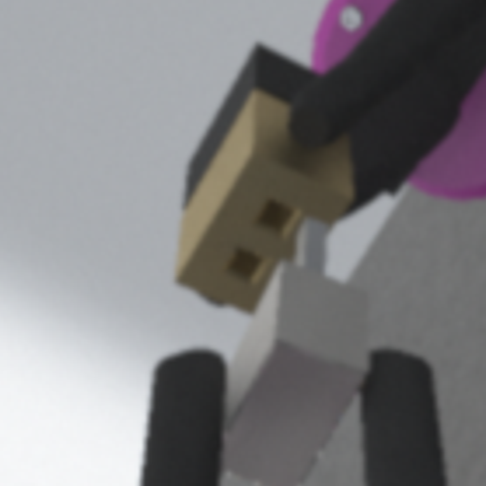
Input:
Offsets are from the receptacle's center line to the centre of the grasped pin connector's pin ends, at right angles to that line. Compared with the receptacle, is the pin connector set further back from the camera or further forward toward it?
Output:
Further forward
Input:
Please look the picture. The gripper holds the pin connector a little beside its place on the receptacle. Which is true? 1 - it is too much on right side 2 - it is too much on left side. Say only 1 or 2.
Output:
1
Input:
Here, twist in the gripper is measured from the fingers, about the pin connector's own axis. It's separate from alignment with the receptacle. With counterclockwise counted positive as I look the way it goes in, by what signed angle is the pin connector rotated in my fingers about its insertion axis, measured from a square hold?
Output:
-23°
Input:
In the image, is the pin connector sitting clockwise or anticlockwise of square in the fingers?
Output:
clockwise
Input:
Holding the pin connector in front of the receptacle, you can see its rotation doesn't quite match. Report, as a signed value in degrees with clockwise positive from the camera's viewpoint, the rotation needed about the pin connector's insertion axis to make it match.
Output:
+6 degrees
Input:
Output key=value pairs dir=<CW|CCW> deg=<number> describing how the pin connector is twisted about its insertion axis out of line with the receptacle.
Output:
dir=CCW deg=6
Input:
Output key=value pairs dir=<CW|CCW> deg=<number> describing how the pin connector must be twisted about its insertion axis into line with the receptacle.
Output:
dir=CW deg=6
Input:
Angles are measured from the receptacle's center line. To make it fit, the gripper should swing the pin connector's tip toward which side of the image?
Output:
Left
